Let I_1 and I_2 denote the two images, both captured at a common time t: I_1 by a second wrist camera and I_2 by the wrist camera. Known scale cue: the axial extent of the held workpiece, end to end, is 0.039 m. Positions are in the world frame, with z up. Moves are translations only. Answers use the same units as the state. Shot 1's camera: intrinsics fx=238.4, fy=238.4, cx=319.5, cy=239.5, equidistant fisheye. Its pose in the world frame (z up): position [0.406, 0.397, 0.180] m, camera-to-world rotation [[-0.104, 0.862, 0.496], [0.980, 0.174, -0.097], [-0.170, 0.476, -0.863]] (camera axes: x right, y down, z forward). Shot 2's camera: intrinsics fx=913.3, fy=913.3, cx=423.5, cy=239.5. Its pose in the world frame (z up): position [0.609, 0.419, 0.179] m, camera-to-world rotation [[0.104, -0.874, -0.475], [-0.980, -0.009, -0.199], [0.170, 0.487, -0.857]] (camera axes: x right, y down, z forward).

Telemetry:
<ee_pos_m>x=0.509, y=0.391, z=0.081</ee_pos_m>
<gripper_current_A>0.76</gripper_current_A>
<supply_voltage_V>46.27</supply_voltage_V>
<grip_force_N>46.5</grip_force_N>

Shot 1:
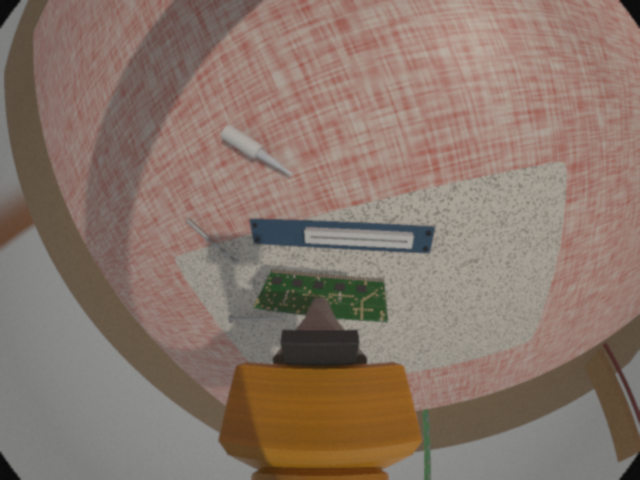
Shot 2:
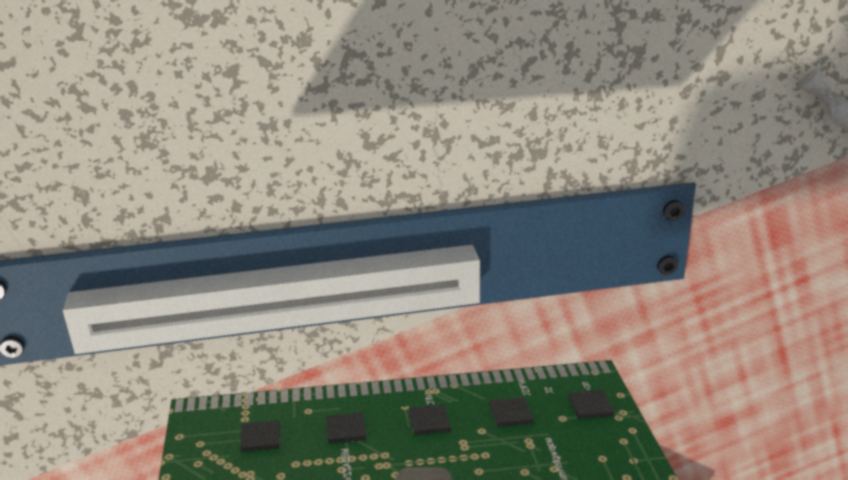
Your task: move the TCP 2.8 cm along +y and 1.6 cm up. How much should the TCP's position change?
x=0.000, y=0.028, z=0.016
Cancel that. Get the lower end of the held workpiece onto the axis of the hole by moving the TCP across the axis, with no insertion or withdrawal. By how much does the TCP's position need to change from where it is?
x=-0.010, y=0.019, z=0.000
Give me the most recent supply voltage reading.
46.27 V
